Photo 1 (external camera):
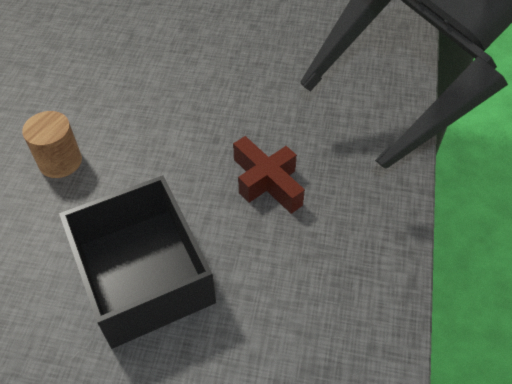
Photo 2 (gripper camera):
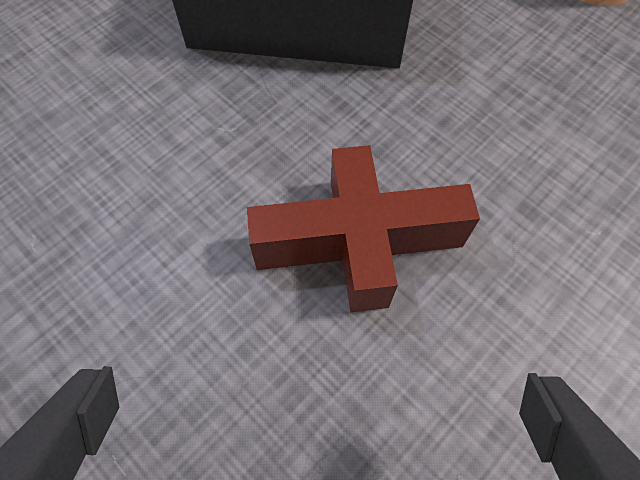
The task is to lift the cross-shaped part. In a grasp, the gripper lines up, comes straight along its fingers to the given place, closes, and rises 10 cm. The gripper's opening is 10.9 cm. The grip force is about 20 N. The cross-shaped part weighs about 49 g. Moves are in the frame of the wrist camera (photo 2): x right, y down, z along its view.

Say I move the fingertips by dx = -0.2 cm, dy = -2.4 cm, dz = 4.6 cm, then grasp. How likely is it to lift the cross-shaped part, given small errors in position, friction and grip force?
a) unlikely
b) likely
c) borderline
a

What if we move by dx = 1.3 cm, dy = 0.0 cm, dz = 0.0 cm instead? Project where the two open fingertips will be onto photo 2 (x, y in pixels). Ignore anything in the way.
(166, 386) and (572, 392)

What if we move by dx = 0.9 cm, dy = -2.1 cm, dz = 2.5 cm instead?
(175, 299) and (521, 304)

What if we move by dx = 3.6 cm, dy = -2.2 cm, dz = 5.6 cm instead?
(270, 285) and (560, 290)

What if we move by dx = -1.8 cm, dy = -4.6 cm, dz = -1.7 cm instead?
(10, 210) and (473, 217)

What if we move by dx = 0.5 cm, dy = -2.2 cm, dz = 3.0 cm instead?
(168, 293) and (503, 298)

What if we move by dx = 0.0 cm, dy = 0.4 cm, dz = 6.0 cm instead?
(177, 352) and (461, 356)
